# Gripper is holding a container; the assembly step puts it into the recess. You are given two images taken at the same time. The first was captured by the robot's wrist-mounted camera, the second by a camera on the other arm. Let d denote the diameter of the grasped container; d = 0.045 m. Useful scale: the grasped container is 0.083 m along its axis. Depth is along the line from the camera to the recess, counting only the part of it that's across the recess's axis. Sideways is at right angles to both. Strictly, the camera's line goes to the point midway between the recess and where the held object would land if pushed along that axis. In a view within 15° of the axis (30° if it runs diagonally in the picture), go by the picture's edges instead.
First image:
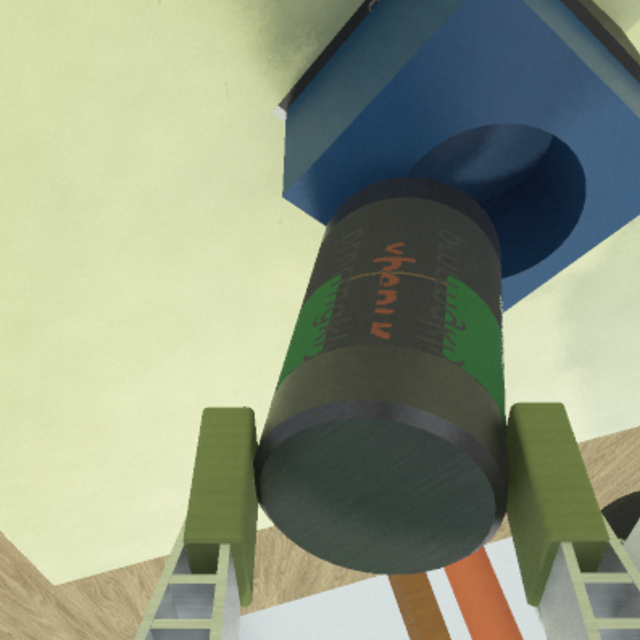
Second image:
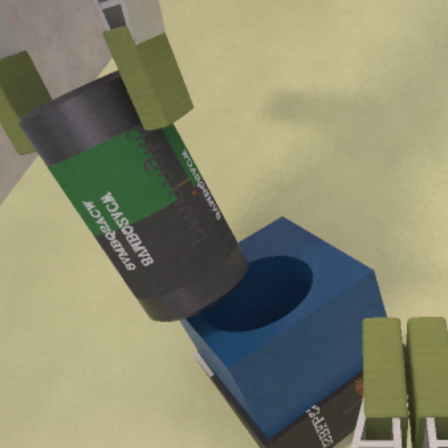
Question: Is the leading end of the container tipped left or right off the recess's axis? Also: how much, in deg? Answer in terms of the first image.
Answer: right, 7°
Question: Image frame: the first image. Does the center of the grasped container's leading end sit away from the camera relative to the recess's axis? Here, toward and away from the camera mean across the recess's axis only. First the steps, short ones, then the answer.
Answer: The first image: leading end at [409, 256], recess at [487, 210]
The second image: leading end at [201, 291], recess at [257, 291]
Let g be the gap along the axis, d the offset away from the first image's camera, and s the offset to the right in the first image
s ≈ -21.2 mm
In the first image it looks 5.2 mm out along the axis: 0.61 g + 0.79 d + 0.07 s = 5.2
In the second image it looks 9.4 mm out along the axis: 0.83 g - 0.52 d - 0.19 s = 9.4
Solving: g = 7.9 mm, d = 2.3 mm
=> yes
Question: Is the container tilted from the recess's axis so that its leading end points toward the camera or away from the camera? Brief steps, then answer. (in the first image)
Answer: Leading end at [409, 256]
50 mm back along its center line: [391, 382]
If it were straight, that would be at [428, 406]
The difference has a component of 26.4 px toward the camera
At about 3.13 px/mm, that's 26.4 / 3.13 = 8.4 mm
Its back end leans asin(8.4 / 50) = 10° that way, so its leading end points away from the camera
=> away
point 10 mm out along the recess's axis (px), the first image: [493, 234]
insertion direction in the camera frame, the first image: [0.02, -0.75, 0.66]
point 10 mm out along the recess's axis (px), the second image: [248, 272]
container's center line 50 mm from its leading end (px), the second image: [133, 179]
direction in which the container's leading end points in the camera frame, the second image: [0.38, 0.80, 0.46]
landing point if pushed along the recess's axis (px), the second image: [209, 305]
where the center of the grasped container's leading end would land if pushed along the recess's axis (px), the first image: [406, 236]
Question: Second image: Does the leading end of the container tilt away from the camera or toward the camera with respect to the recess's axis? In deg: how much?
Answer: toward, 12°
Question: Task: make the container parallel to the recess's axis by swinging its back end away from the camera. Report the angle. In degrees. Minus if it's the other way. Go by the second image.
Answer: -12
